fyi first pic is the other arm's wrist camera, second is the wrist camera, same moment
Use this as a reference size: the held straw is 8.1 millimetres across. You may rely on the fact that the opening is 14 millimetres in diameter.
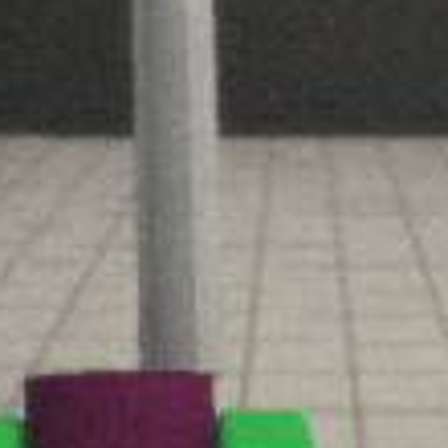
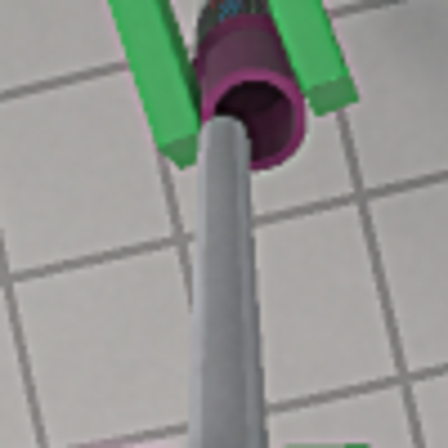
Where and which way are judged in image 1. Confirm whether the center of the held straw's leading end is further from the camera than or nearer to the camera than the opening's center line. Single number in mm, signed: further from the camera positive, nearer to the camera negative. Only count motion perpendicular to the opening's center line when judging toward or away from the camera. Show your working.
Image 1: tip at (182, 376), opening at (119, 378)
Image 2: tip at (223, 139), opening at (254, 120)
Let g be the gap along the axis, d the offset away from image 1's camera, and s the offset to the right in image 1
s ≈ 6.0 mm
In image 1 it looks 0.1 mm out along the axis: 1.0 g - 0.08 d = 0.1
In image 2 it looks 2.7 mm out along the axis: 0.27 g + 0.93 d + 0.26 s = 2.7
Solving: g = 0.2 mm, d = 1.2 mm
Final answer: 1.2

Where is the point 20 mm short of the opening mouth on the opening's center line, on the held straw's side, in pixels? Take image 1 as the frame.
(115, 171)

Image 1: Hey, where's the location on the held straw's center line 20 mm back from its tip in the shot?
(177, 171)

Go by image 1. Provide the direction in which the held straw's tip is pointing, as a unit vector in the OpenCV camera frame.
[0.02, 0.96, -0.28]

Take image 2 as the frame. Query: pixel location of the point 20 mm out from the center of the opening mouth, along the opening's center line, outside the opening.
(257, 154)

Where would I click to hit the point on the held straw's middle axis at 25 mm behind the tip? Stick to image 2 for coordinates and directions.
(223, 185)

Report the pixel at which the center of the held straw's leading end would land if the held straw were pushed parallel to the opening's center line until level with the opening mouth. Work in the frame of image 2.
(223, 139)

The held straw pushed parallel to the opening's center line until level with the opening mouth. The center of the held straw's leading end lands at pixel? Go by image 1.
(182, 377)
